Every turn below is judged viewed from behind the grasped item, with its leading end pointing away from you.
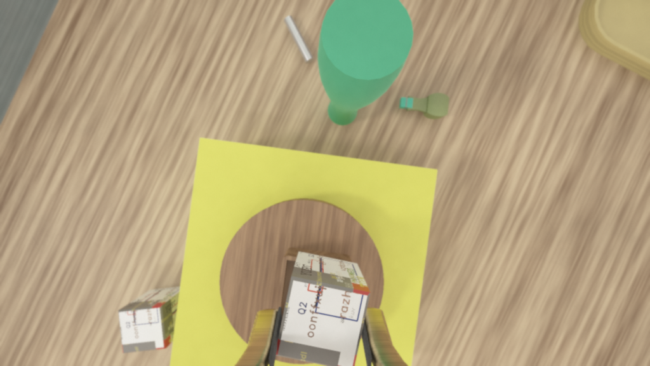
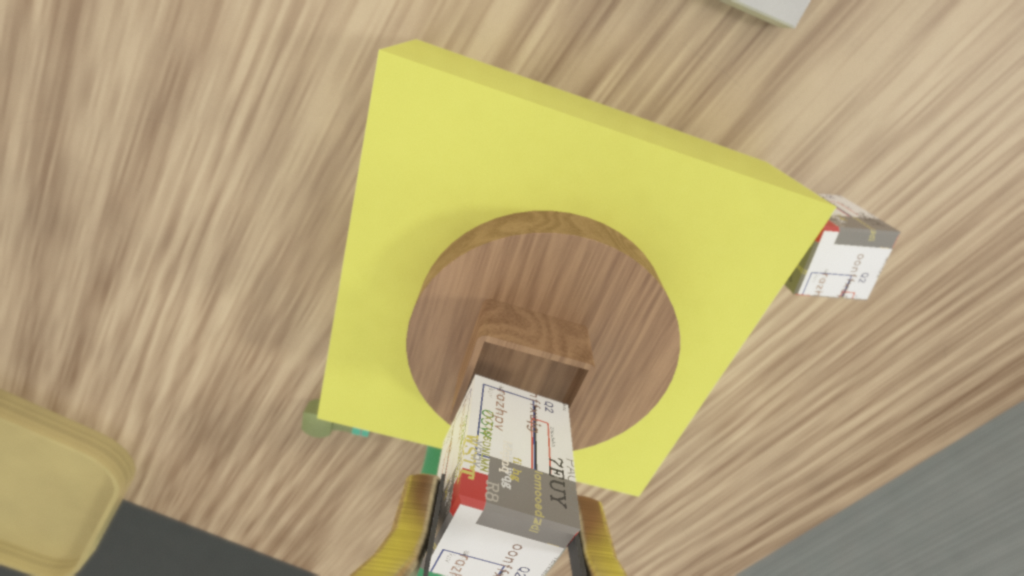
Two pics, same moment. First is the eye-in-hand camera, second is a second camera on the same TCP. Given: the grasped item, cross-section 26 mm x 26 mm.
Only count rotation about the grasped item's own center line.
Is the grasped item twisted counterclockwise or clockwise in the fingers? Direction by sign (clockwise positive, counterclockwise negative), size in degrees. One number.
12
